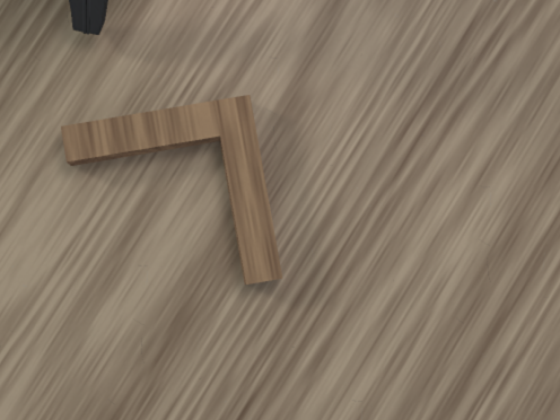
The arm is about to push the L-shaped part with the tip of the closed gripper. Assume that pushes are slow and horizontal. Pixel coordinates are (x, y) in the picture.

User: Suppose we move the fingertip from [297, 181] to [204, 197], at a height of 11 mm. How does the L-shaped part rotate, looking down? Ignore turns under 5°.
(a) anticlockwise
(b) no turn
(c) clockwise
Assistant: c
